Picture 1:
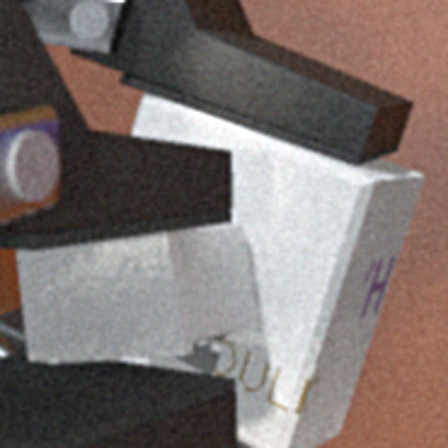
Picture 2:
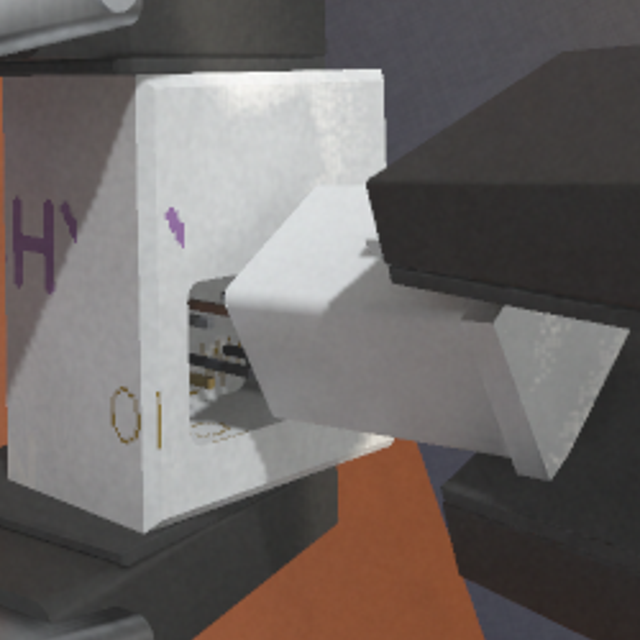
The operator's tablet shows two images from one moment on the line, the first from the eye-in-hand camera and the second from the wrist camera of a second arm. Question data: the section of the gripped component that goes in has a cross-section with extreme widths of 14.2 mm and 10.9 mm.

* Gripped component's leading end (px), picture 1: (187, 277)
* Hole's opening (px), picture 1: (170, 299)
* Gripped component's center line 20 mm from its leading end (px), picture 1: (97, 294)
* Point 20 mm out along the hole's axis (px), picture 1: (64, 323)
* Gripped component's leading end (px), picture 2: (296, 297)
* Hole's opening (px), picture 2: (259, 349)
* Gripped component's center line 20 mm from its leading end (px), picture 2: (566, 319)
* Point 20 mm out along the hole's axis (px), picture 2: (511, 402)
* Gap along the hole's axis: 2 mm
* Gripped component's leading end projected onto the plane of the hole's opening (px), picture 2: (276, 294)
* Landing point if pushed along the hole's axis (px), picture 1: (195, 275)
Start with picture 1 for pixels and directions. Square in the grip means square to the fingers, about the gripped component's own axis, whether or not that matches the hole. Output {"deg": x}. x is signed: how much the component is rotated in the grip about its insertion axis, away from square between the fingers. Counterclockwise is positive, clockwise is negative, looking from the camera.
{"deg": 9}
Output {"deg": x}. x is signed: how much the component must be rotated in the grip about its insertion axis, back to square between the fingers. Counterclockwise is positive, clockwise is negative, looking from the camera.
{"deg": -9}
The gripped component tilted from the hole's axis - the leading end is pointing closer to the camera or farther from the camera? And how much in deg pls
Farther, 5°
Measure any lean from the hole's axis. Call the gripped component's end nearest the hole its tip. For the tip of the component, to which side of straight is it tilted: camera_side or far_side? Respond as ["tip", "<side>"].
["tip", "far_side"]
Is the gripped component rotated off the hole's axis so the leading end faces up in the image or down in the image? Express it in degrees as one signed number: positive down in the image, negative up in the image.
0
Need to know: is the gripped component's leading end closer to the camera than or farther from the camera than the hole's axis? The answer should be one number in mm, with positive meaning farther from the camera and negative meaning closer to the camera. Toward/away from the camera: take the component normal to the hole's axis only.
-4
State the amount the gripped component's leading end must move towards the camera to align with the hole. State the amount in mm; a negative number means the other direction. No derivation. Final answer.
-4
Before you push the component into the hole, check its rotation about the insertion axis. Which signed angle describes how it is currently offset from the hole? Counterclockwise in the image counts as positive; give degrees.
+28°
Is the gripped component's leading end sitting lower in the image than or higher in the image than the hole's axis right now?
Higher
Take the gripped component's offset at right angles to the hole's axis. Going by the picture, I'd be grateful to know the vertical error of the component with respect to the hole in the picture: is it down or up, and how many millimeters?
Up, 2 mm
